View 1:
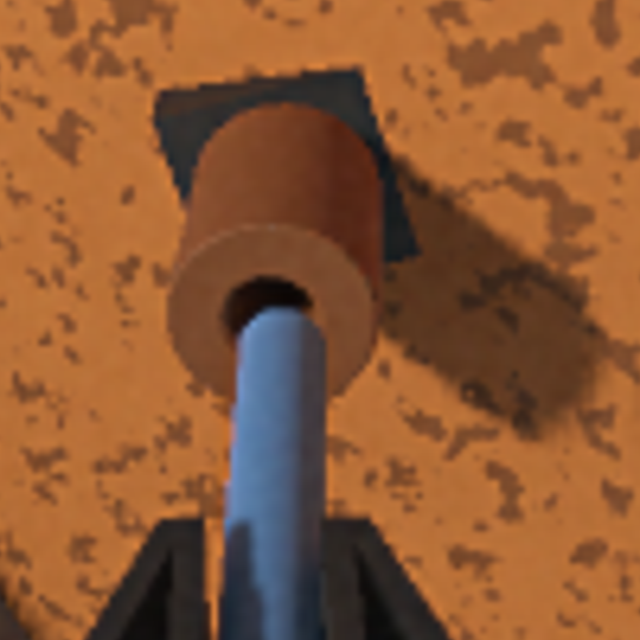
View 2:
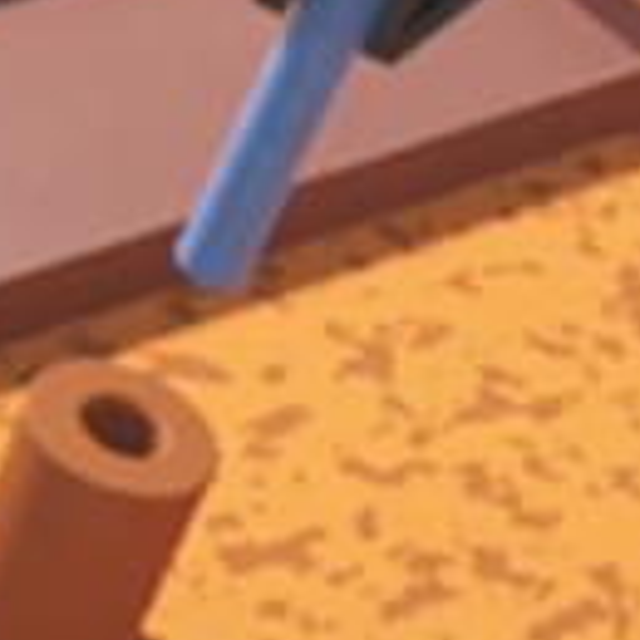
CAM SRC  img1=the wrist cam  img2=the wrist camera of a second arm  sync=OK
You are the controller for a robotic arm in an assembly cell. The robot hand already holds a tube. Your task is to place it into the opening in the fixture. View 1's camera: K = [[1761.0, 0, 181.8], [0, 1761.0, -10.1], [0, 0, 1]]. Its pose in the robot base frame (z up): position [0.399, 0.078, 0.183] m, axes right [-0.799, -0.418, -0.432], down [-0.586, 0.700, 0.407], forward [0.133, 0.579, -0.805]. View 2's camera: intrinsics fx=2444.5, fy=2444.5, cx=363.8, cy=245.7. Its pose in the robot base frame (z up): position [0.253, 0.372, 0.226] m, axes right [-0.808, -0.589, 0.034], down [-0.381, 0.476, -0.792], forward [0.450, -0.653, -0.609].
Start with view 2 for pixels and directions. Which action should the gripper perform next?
Shift the tube 1.5 mm left and 8.7 mm towards the camera. Then slide it straight in.
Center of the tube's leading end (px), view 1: (283, 346)
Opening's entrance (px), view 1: (271, 321)
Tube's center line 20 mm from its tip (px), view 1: (278, 467)
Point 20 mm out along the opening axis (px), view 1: (259, 422)
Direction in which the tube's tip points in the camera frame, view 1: [0.08, -0.34, 0.94]
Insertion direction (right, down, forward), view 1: [0.11, -0.33, 0.94]
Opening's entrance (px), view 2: (125, 425)
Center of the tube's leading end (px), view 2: (210, 264)
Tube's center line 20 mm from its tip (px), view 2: (277, 128)
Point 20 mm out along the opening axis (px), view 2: (183, 293)
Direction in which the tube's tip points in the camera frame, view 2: [-0.40, 0.76, 0.51]
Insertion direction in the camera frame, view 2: [-0.38, 0.78, 0.50]
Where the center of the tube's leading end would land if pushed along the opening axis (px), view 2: (154, 391)
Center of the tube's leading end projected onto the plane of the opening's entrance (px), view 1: (292, 253)
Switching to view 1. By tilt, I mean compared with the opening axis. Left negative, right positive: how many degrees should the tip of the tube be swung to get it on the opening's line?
2°
